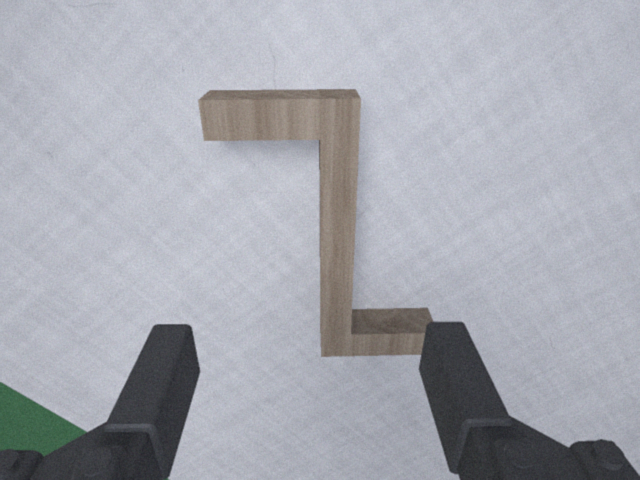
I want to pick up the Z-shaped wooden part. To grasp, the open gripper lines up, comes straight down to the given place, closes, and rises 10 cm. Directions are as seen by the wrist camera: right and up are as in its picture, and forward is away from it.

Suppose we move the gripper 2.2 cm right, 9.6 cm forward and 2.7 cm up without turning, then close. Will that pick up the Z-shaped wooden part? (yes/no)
yes

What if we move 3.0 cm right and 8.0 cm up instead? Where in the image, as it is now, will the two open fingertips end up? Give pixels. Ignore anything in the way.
(319, 27) and (543, 29)

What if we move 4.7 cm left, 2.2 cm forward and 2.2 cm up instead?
(61, 256) and (248, 255)

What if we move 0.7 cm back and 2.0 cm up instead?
(187, 271) and (429, 270)

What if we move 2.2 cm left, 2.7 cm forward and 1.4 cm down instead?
(154, 369) and (331, 367)

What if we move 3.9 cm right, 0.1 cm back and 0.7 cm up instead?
(355, 323) and (581, 321)

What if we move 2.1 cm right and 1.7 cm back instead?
(272, 371) and (540, 368)

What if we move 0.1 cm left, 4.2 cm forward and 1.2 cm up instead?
(230, 283) and (390, 282)
